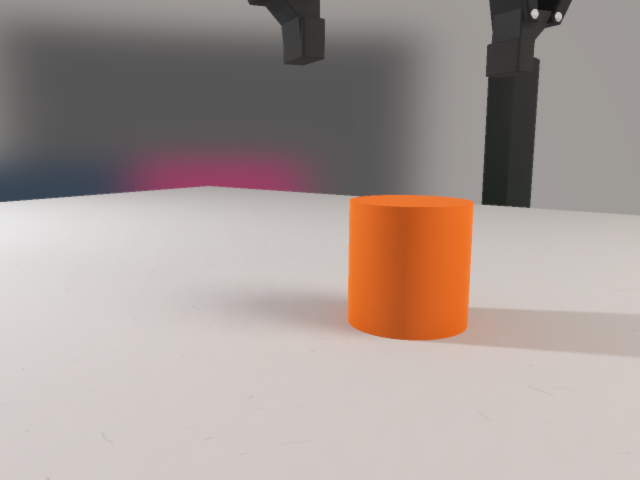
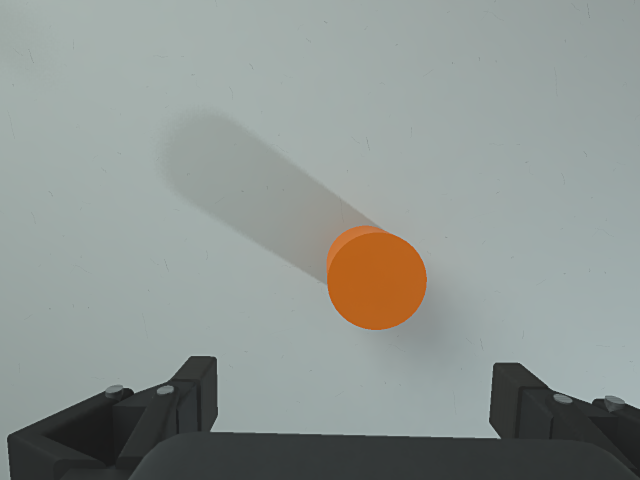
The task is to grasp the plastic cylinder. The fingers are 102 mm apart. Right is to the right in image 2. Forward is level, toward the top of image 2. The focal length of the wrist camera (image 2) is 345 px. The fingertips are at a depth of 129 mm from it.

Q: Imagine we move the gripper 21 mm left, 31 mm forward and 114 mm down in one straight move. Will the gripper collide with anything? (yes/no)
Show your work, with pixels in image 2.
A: Path of the gripper's tip: [353, 390] to [309, 258]
Height above the table: 114 mm to 0 mm
After 63 mm, a finger hits the plastic cylinder at [420, 283].
Answer: yes

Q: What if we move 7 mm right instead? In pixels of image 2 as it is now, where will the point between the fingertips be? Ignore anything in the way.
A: [372, 390]

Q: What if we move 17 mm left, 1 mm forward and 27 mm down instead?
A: [310, 356]
